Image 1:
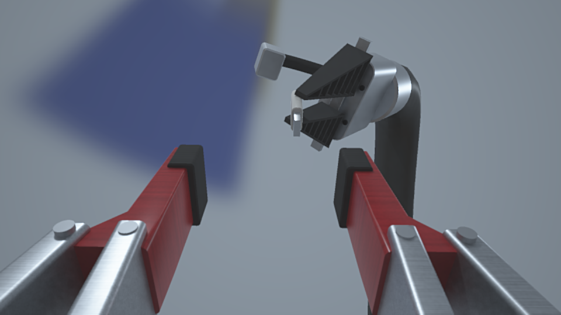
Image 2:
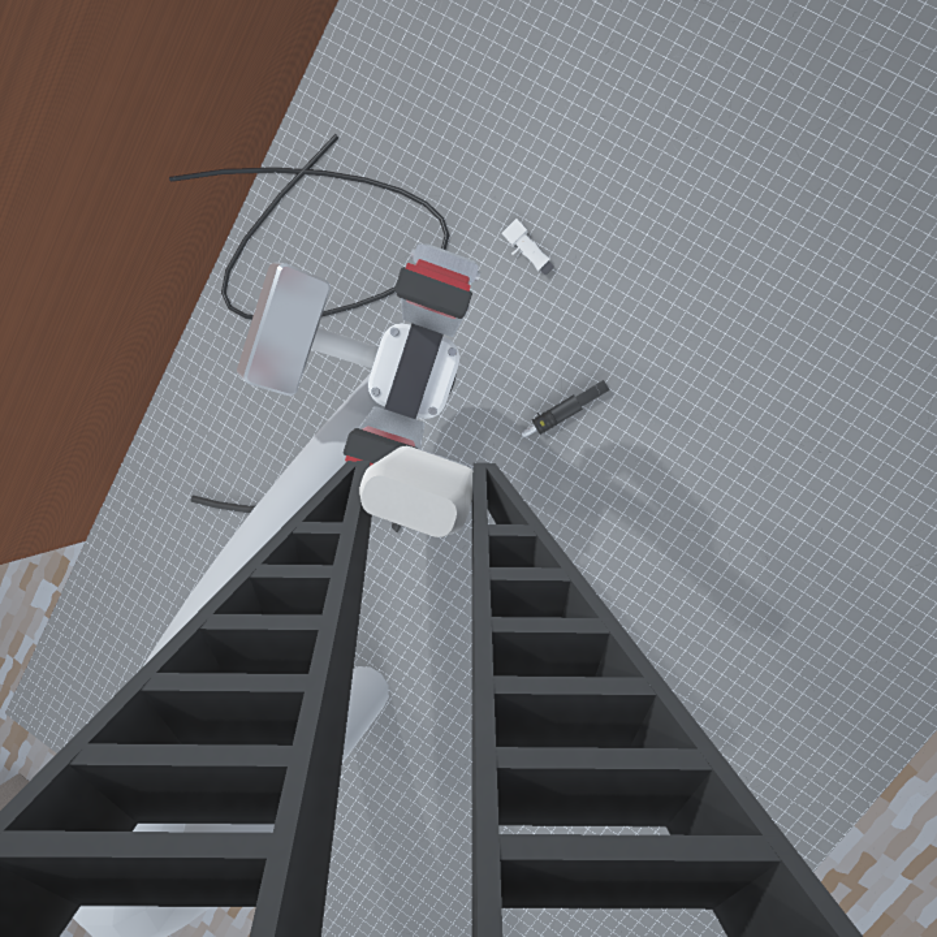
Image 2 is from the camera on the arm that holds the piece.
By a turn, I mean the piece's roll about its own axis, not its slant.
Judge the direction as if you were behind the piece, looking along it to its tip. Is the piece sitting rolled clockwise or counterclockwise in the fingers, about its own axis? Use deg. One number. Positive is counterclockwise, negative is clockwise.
-18

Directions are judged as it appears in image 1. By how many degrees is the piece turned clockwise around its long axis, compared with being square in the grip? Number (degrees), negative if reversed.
-18

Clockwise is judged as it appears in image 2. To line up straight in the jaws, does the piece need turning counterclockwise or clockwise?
Counterclockwise

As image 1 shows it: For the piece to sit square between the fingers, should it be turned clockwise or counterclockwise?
Clockwise
